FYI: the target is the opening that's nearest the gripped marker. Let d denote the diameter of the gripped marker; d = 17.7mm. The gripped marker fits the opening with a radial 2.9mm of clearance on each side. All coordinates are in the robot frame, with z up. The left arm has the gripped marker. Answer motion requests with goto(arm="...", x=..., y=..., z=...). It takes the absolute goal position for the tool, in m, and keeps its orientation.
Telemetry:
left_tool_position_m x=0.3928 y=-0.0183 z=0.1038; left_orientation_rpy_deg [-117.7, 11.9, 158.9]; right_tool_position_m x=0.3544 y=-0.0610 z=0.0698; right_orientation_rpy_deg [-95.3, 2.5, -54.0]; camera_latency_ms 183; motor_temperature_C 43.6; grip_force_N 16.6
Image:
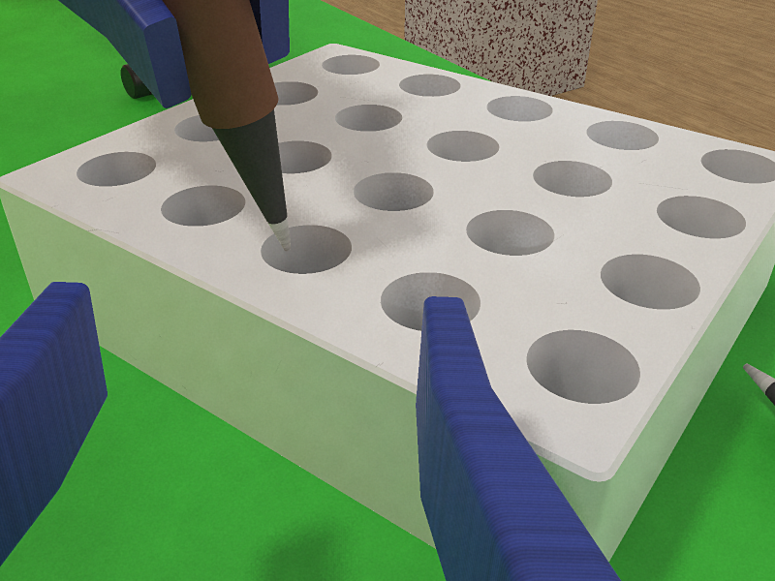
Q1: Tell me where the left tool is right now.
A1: x=0.3928 y=-0.0183 z=0.1038
